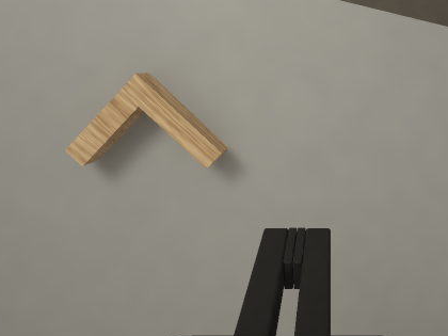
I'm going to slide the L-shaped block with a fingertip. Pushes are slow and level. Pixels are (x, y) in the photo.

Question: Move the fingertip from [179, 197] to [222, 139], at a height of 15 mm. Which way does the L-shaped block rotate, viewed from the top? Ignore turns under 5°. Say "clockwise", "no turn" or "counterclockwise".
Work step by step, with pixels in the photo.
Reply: In the photo, it goes mostly up.
The center of mass is at [147, 122].
The push's line passes right of the center of mass.
Pushing up, right of the center of mass, turns it counterclockwise.
Answer: counterclockwise
